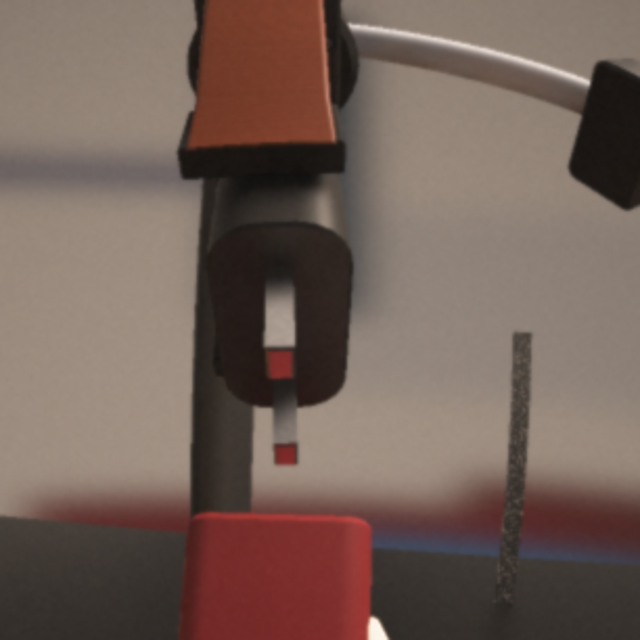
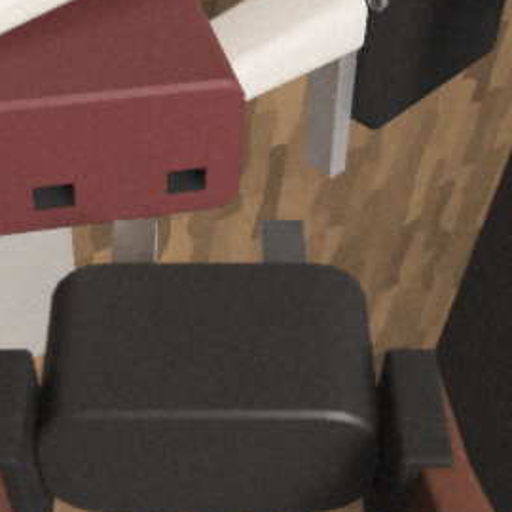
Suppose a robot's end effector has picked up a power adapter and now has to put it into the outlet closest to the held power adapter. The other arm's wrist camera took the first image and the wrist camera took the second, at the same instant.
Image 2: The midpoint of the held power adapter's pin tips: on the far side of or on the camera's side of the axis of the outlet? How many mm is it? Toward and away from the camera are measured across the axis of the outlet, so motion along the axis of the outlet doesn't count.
1 mm to the camera's side

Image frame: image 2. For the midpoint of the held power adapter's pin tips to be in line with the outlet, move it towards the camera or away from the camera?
away

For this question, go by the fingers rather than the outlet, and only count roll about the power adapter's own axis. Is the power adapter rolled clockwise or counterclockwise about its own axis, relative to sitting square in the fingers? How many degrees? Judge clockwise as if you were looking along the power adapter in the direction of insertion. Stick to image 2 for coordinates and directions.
0°

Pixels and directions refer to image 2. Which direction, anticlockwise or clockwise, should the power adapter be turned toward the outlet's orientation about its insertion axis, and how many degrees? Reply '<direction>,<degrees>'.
clockwise,3

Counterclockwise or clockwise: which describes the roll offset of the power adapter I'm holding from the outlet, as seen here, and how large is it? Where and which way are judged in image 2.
Counterclockwise, 3°.

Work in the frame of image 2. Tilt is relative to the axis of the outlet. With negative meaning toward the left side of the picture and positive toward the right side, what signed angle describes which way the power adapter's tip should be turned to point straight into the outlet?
-15°
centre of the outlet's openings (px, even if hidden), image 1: [256, 545]
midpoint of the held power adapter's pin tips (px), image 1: [283, 415]
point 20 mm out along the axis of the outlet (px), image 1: [264, 428]
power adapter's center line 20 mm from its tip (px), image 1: [282, 324]
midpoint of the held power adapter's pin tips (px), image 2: [208, 227]
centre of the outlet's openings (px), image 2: [121, 189]
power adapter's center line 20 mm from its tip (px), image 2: [208, 326]
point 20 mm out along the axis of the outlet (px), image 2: [146, 267]
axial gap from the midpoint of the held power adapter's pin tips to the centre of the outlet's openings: 18 mm
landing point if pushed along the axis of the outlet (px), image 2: [181, 159]
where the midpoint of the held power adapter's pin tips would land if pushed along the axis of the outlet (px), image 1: [277, 531]

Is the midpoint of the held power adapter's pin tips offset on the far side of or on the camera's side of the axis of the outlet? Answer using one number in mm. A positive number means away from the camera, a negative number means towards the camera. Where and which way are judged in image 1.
-11

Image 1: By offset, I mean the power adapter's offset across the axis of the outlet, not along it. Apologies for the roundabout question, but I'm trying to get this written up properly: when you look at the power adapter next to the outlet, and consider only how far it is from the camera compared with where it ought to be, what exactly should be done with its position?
Move it farther from the camera

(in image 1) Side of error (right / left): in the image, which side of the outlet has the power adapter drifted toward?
Right

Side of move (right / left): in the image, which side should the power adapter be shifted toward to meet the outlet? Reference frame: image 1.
Left
